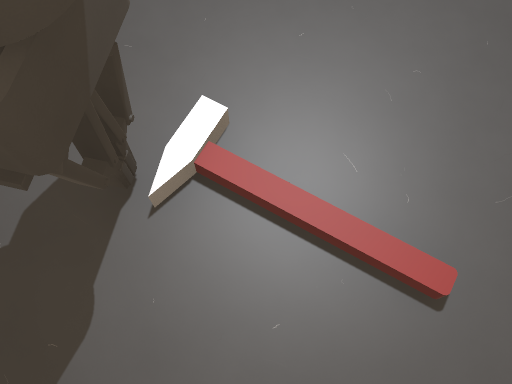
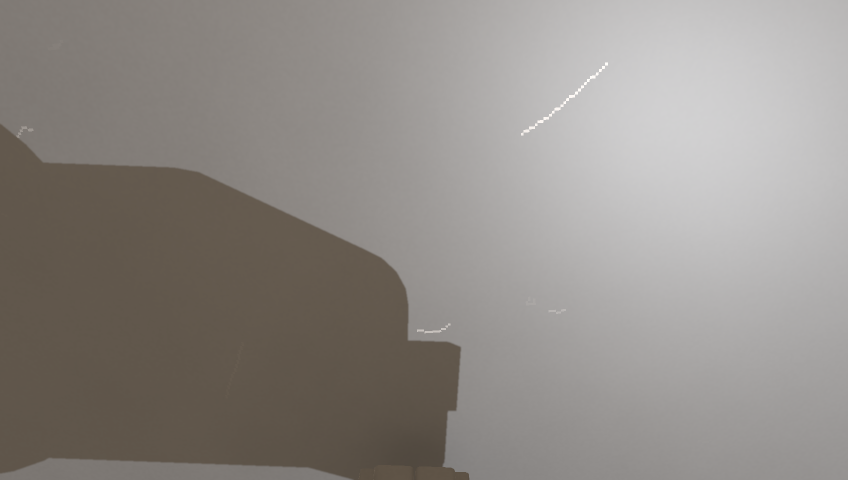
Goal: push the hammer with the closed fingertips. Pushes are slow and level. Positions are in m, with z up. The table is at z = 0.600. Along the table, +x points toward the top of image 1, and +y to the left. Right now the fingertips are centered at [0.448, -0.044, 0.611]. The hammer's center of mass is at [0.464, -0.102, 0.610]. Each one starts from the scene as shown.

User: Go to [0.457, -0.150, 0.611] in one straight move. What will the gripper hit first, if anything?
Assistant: The hammer

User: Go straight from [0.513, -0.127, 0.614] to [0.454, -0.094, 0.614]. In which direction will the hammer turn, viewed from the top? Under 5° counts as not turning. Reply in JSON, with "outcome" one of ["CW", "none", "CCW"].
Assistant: {"outcome": "CCW"}

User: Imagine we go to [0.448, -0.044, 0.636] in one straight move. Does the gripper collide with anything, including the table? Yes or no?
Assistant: No

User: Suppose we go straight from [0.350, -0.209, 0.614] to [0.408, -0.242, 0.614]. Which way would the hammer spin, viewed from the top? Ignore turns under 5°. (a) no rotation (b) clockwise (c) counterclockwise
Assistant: c

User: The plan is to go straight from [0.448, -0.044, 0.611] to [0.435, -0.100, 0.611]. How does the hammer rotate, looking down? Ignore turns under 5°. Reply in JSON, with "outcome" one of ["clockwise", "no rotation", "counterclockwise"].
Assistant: {"outcome": "counterclockwise"}

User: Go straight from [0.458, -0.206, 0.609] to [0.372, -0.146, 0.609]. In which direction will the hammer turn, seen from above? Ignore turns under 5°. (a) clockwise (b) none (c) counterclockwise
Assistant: a

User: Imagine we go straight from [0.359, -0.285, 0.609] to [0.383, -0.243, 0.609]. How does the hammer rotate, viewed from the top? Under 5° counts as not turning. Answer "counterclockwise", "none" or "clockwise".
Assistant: none

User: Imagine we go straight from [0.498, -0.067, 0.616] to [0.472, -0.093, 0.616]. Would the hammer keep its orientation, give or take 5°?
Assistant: Yes.
